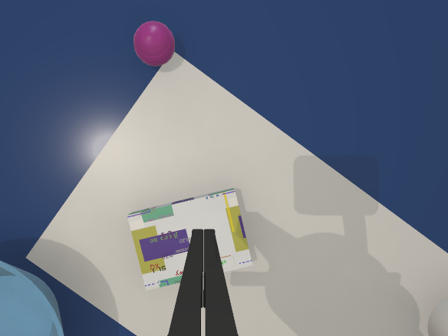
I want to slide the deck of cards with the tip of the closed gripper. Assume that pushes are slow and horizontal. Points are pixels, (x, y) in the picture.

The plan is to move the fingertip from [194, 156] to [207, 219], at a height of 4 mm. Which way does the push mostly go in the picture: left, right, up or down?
down

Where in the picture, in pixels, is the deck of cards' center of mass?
[190, 237]

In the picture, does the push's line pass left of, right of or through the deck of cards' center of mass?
Right of it

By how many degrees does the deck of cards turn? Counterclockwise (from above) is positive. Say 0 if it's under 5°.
-24
